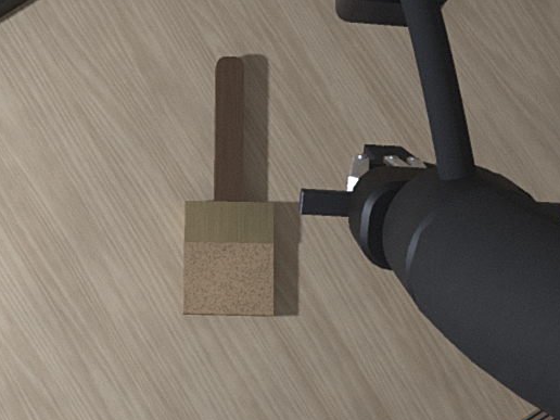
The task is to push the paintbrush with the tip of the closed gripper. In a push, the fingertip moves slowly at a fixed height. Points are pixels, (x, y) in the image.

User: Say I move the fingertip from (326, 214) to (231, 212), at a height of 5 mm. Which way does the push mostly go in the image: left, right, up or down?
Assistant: left

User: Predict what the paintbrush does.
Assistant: It slides along with almost no turn.
